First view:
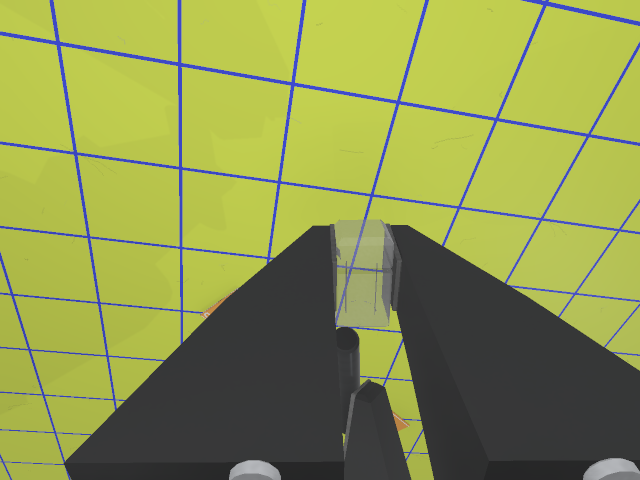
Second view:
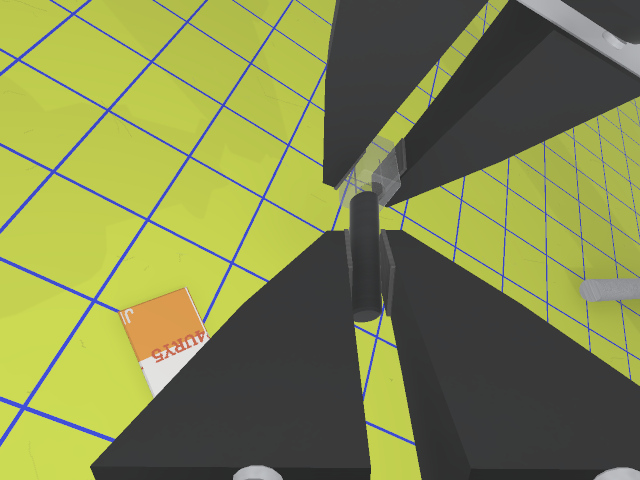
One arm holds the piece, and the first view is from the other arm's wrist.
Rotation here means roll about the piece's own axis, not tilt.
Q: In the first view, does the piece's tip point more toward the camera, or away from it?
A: Toward
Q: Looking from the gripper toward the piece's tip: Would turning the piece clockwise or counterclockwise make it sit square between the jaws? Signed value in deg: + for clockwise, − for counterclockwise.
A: -28
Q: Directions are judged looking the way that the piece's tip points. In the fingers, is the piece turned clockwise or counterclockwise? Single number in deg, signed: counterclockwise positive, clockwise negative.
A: -28
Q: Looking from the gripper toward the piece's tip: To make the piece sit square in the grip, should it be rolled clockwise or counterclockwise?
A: Counterclockwise
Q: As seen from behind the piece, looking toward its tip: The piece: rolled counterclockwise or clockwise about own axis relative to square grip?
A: Clockwise
